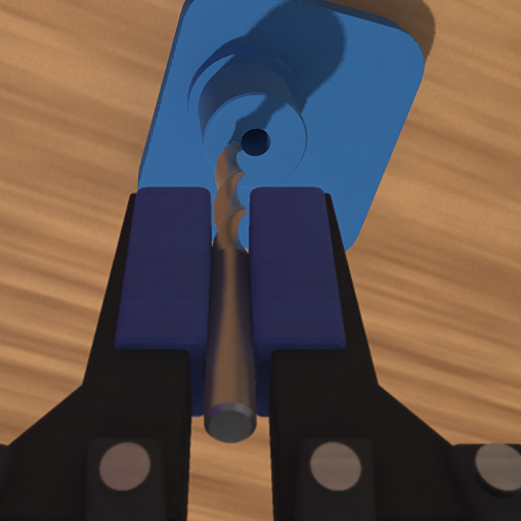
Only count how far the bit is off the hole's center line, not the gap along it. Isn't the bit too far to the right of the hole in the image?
No
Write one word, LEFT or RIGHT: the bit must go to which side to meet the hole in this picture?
RIGHT
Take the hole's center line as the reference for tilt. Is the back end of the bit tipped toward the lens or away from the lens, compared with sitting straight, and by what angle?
Toward the lens, 2°
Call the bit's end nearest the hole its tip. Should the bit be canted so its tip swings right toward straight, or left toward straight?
Left
